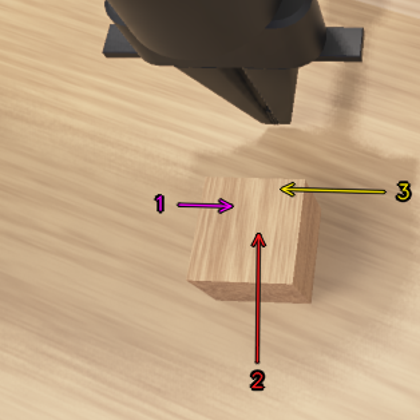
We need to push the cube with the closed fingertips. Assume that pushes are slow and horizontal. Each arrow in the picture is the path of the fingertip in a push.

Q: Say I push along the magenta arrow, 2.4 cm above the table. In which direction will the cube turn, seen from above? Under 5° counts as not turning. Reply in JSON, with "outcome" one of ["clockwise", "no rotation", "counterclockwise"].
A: {"outcome": "clockwise"}
